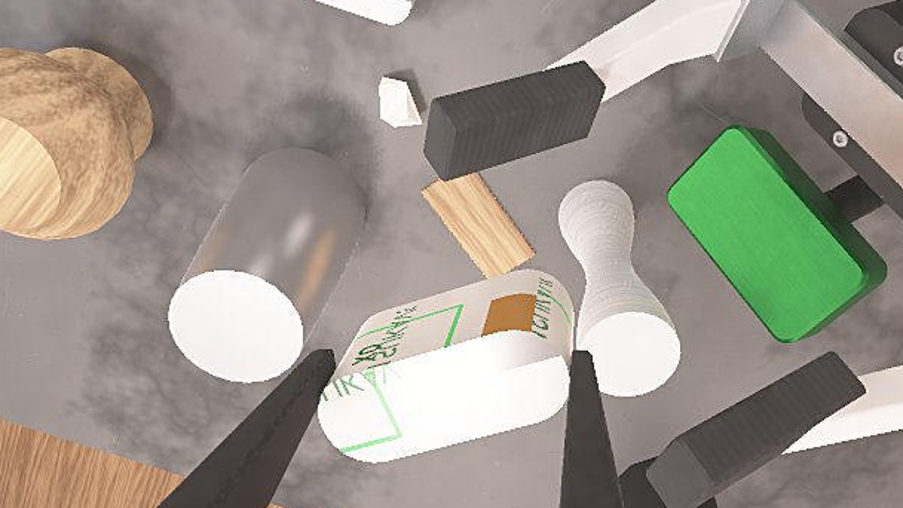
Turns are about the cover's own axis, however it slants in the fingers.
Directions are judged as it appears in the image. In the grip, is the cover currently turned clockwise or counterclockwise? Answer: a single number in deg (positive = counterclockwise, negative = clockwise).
17
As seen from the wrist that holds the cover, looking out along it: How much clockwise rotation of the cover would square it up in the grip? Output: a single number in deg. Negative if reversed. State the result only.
17
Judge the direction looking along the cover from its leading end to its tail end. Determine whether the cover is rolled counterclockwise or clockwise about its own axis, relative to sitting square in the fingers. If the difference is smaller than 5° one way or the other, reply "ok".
Clockwise
